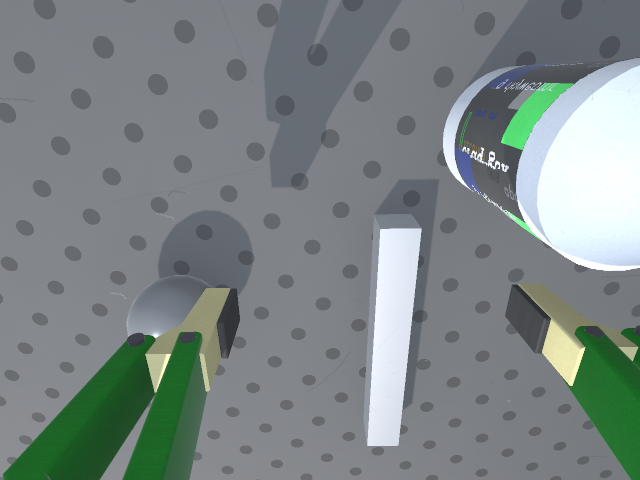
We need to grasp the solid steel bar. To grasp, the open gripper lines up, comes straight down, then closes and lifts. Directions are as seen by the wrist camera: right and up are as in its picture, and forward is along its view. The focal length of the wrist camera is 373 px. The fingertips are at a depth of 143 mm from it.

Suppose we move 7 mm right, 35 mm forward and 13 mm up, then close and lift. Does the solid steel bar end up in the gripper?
Yes

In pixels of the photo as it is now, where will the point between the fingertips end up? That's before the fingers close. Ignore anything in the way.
(378, 262)
